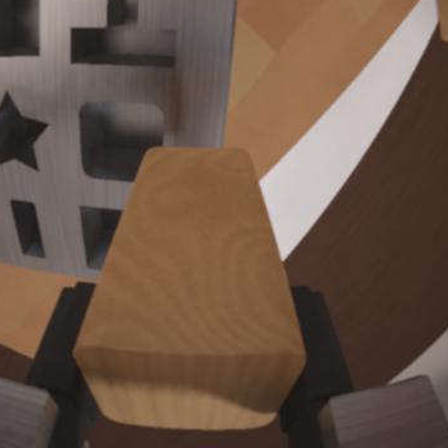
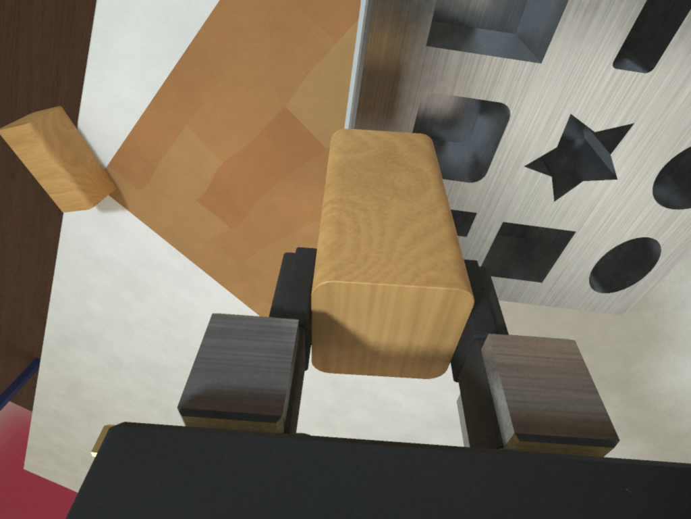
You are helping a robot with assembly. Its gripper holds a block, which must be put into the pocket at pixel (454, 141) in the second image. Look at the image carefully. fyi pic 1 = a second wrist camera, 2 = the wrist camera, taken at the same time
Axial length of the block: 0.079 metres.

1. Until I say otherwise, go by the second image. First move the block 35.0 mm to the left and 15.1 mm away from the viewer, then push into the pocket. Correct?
No. That move goes the wrong way. Turn the block 3.9° clockwise, as seen from its tail end. Move the block 35.0 mm to the right and 15.1 mm away from the viewer. Then guide it straight in.

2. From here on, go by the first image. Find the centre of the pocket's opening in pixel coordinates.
(120, 143)

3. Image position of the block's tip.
(197, 194)

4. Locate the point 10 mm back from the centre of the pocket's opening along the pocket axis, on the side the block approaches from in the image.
(115, 151)

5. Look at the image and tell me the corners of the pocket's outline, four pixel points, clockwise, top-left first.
(78, 100), (164, 105), (161, 184), (82, 177)

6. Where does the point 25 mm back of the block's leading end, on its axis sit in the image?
(195, 236)

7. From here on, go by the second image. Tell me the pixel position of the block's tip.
(377, 176)

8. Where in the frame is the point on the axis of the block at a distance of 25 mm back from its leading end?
(379, 213)

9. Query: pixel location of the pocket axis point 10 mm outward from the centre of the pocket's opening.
(458, 151)

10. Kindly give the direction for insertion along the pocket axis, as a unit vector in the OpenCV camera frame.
[0.05, -0.69, 0.73]

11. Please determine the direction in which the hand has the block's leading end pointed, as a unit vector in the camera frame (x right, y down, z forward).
[0.03, -0.68, 0.73]

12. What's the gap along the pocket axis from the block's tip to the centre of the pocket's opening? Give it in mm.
41.9 mm

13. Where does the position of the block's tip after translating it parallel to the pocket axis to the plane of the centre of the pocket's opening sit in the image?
(377, 129)

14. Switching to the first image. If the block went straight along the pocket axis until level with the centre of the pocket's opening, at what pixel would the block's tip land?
(197, 150)
